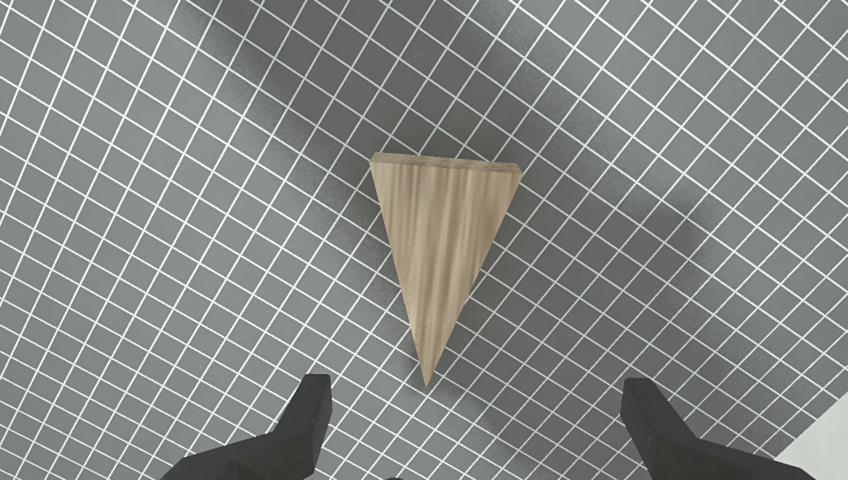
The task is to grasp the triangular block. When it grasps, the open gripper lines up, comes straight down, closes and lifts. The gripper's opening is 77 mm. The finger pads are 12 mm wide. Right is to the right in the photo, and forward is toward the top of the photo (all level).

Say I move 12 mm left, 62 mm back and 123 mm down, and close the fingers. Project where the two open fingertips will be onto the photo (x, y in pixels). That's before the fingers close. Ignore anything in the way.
[358, 358] and [508, 359]

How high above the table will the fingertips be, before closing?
14 mm

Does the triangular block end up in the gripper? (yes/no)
yes

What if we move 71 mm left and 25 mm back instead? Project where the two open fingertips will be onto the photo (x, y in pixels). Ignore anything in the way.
[88, 465] and [356, 469]

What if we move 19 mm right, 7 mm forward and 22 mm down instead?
[406, 332] and [665, 335]

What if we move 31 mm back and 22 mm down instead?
[349, 436] and [589, 440]

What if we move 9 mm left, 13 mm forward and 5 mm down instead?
[300, 341] and [587, 344]
